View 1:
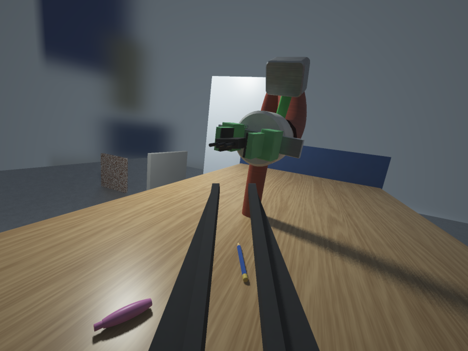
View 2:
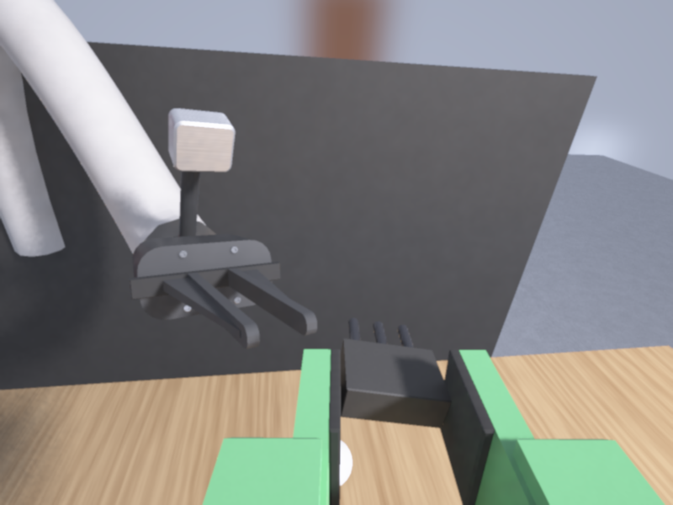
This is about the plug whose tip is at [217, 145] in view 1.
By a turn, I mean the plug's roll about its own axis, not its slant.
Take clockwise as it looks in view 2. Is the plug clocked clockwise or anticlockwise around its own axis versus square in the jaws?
Clockwise
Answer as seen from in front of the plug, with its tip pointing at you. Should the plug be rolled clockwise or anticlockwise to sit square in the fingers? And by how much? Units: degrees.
10° clockwise
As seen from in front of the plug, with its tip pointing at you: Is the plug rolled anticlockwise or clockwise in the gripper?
Anticlockwise
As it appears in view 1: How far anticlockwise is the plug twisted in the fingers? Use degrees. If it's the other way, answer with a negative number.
10
